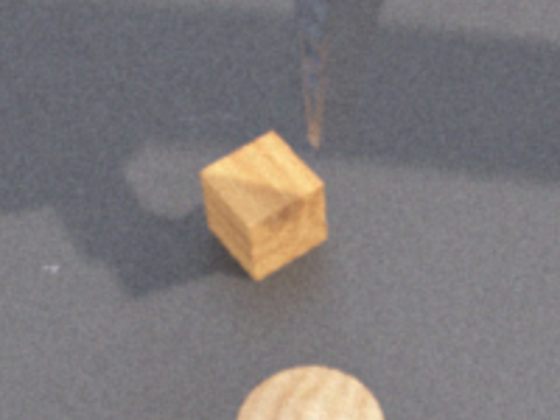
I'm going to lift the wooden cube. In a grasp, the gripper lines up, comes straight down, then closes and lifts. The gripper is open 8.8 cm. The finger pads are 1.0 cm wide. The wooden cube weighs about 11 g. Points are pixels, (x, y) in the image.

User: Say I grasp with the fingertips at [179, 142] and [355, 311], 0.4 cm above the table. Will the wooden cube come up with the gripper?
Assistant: Yes.
